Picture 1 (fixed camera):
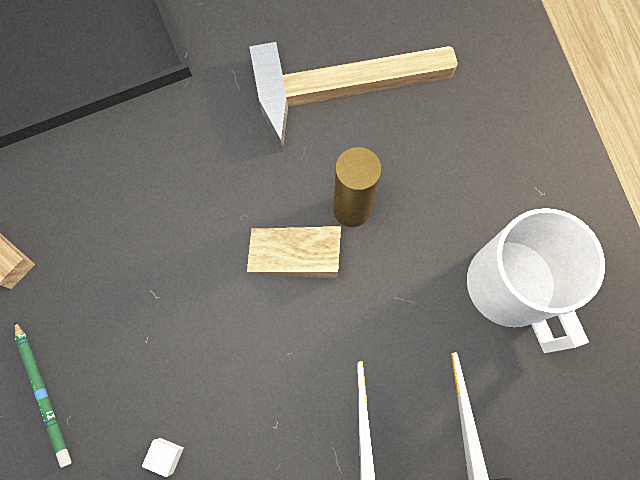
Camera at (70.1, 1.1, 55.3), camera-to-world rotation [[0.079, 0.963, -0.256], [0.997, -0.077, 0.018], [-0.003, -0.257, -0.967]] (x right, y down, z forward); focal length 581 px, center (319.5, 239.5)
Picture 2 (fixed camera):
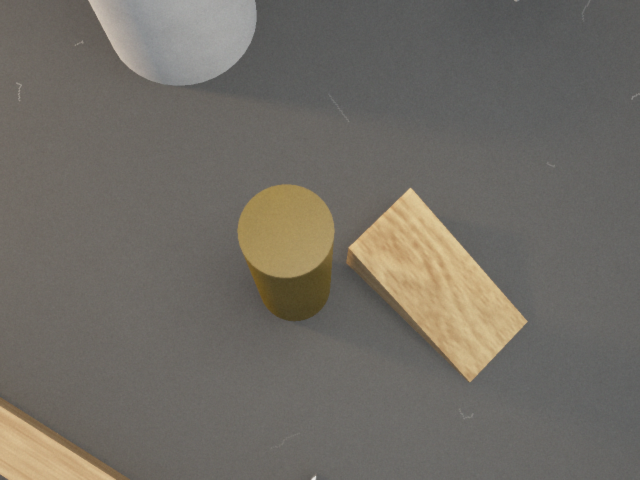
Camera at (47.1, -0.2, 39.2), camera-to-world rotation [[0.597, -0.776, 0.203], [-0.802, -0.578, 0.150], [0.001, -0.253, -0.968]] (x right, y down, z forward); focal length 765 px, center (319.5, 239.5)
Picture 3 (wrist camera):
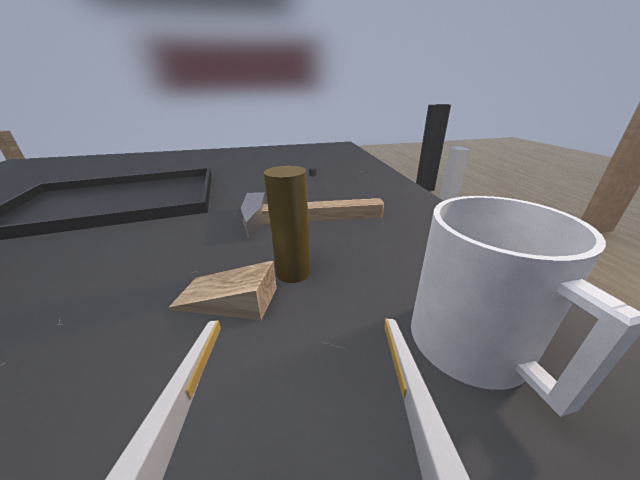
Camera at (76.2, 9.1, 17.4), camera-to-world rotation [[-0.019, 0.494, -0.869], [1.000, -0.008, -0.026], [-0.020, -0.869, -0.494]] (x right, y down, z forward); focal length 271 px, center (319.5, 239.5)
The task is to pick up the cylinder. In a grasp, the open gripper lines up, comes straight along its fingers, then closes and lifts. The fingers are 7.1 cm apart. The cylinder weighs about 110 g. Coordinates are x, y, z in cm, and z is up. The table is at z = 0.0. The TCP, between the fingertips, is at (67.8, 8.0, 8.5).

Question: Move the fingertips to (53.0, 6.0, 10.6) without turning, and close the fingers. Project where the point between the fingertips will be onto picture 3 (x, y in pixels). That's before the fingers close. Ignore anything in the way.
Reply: (290, 176)

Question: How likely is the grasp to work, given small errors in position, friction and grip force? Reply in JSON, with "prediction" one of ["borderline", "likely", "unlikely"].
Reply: {"prediction": "borderline"}
